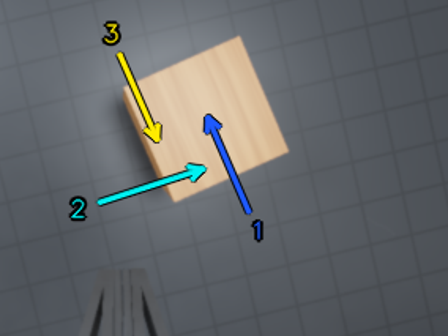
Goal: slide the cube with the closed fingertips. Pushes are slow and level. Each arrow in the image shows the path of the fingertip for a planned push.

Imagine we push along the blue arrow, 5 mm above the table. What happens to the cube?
It slides, and turns counterclockwise by about 15° (seen from above).
